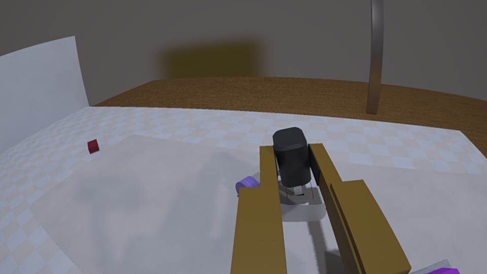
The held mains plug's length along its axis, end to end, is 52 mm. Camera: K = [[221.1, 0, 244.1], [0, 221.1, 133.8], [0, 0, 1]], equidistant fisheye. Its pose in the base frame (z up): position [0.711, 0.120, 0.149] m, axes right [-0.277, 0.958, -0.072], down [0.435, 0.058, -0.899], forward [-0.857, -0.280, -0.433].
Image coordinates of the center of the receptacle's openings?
[299, 189]
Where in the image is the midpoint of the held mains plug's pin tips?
[297, 189]
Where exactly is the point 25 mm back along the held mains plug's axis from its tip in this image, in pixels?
[293, 166]
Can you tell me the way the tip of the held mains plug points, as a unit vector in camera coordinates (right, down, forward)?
[0.25, 0.88, 0.41]
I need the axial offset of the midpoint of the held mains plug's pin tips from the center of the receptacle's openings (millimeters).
4 mm
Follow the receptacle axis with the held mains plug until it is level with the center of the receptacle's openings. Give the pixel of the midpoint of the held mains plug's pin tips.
[297, 192]
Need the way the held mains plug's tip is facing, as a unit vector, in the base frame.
[-0.04, 0.18, -0.98]
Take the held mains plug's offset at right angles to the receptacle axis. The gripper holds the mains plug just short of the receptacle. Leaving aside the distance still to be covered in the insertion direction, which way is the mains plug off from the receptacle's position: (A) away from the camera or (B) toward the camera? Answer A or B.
B
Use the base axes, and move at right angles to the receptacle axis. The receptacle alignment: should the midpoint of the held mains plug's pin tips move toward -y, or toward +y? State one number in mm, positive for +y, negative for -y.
2
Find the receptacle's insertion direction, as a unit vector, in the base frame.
[0.00, 0.00, -1.00]
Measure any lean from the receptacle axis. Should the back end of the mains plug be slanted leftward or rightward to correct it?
It should be slanted rightward.
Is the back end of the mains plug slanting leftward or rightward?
It slants leftward.
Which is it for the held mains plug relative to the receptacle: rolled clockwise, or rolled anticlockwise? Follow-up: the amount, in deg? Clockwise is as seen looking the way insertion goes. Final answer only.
anticlockwise, 5°
